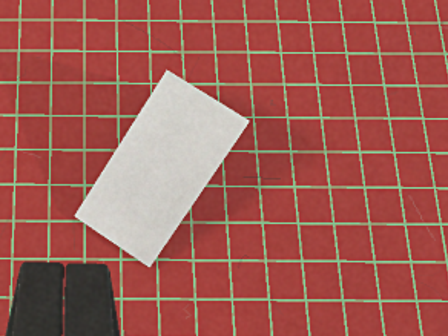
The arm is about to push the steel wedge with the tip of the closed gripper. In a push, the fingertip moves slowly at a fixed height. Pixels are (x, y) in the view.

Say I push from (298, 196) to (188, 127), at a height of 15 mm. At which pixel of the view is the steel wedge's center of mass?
(167, 153)

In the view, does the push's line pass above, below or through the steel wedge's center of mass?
Above it

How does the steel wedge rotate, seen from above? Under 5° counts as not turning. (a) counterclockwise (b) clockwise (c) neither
a
